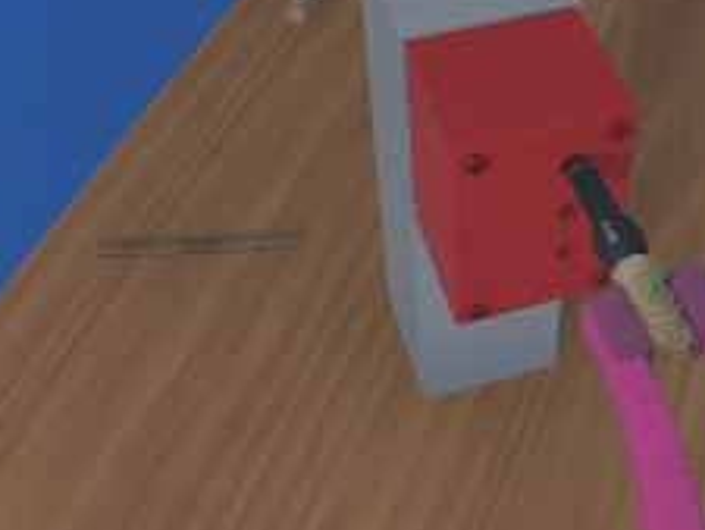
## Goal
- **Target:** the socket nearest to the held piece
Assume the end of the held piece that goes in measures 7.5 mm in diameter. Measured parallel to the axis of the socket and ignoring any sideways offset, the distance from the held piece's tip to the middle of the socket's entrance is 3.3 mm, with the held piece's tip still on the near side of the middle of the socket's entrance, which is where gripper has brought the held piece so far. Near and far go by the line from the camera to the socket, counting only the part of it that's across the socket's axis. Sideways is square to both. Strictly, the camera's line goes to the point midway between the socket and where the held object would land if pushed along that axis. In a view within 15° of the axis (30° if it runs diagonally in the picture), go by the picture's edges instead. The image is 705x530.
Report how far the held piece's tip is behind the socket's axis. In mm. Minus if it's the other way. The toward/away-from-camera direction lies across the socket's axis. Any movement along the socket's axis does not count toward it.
-2.2
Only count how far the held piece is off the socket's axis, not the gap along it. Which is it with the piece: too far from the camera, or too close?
Too close to the camera, 2.2 mm.
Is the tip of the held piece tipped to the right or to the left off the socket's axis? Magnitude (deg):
1° right
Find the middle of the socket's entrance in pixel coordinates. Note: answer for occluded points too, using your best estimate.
(575, 165)
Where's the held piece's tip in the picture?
(580, 168)
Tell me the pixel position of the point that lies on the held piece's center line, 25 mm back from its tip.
(619, 243)
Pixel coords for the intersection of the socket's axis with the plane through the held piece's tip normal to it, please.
(580, 174)
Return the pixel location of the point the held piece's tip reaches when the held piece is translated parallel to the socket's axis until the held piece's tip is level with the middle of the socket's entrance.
(575, 159)
